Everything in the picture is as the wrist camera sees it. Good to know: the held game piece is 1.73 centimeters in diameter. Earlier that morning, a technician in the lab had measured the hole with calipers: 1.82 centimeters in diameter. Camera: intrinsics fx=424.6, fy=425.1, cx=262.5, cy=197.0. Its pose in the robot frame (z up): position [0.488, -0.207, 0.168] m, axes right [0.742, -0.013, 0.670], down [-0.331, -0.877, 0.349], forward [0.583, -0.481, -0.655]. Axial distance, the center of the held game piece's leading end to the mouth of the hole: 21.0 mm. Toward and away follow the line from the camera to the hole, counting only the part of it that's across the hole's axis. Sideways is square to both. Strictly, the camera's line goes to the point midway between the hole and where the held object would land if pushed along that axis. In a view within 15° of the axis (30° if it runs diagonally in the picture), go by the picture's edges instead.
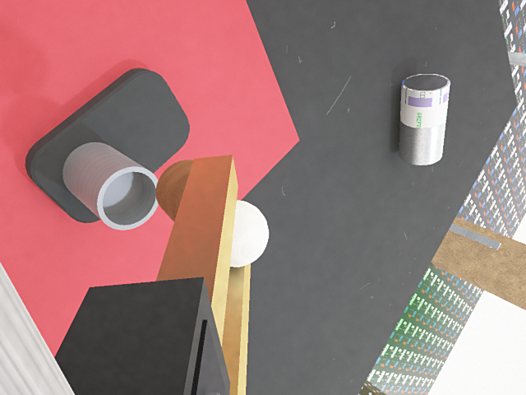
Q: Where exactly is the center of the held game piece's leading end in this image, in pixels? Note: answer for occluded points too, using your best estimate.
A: x=184, y=187
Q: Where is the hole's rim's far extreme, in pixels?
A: x=150, y=211
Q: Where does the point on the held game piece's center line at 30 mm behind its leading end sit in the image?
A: x=236, y=234
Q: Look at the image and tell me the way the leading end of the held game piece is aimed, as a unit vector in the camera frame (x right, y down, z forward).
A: [-0.55, -0.38, 0.75]
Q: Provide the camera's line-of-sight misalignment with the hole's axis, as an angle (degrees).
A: 35°
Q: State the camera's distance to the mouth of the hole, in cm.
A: 14.1 cm
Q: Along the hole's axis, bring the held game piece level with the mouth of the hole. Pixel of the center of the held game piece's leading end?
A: x=147, y=165
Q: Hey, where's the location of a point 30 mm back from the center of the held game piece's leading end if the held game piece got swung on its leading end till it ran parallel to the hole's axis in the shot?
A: x=253, y=230
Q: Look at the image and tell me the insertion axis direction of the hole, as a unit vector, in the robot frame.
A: [0.00, 0.00, -1.00]
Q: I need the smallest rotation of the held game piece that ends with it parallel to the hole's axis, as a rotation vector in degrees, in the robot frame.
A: [1, 9, 0]
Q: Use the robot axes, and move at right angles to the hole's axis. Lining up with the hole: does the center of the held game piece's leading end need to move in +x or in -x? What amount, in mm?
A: -x, 7.6 mm
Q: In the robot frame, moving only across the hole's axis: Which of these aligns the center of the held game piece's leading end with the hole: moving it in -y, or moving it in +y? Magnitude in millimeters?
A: -y, 9.2 mm
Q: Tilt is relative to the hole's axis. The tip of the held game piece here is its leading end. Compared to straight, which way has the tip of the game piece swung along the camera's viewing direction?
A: Away from the camera
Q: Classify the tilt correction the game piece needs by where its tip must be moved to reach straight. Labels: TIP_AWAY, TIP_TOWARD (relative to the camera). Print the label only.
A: TIP_TOWARD
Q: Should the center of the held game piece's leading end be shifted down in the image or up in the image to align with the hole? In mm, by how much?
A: Down, 11.7 mm
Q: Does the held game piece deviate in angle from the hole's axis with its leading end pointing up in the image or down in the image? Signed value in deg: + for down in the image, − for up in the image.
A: -6
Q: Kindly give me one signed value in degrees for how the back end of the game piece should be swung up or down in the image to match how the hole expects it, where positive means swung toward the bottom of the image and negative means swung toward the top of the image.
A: -6°
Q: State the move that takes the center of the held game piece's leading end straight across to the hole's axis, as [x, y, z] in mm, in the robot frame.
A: [-7.6, -9.2, 0.0]
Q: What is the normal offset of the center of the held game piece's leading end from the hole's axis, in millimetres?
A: 11.9 mm
